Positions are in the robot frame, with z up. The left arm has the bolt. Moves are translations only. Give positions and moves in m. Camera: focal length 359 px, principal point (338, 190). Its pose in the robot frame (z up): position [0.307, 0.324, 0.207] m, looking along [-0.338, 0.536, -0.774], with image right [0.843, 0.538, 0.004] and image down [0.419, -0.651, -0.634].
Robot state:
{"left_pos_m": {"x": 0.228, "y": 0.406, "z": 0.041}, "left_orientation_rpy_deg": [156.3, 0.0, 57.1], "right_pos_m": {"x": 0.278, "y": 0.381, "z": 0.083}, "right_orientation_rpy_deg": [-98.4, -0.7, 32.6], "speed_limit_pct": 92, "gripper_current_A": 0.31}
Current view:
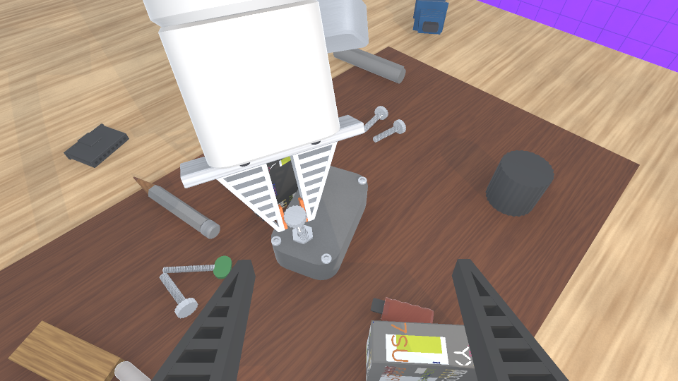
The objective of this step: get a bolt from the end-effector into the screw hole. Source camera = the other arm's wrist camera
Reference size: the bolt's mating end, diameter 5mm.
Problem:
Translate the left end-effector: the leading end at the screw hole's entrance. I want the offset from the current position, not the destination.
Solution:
{"x": -0.003, "y": 0.002, "z": -0.001}
